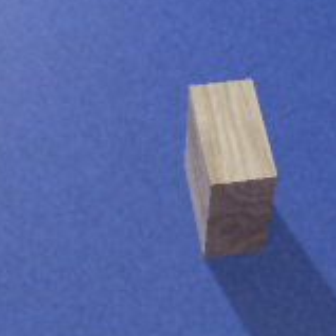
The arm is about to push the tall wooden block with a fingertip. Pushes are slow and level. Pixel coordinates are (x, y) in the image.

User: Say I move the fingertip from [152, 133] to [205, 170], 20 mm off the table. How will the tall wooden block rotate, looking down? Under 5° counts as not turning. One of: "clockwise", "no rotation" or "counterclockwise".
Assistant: clockwise
